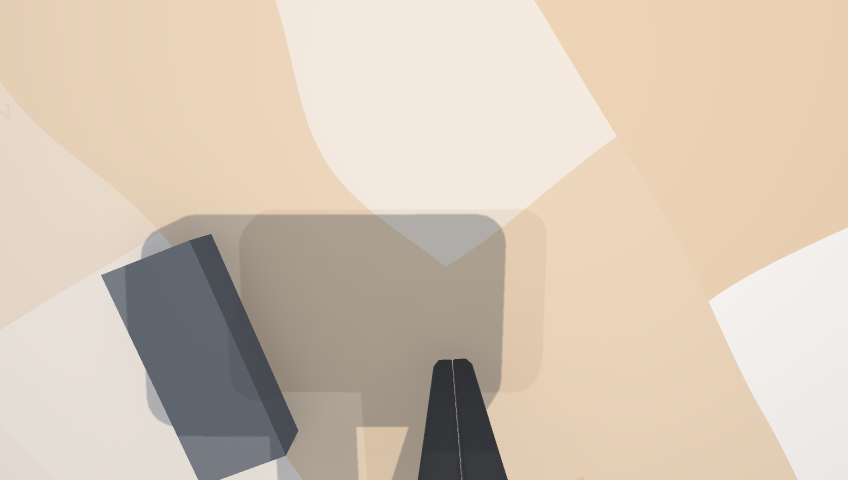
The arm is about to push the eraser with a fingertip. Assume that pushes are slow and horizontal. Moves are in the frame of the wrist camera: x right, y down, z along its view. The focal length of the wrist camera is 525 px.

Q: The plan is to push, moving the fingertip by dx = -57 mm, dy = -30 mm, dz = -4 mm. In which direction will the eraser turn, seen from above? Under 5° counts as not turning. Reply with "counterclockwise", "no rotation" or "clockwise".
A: counterclockwise

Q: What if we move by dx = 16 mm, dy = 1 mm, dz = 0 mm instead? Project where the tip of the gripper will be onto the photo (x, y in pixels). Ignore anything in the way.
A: (526, 371)

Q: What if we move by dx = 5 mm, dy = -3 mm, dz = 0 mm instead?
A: (476, 349)

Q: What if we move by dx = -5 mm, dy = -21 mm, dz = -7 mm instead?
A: (427, 268)

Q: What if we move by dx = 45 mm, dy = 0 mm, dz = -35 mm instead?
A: (759, 420)
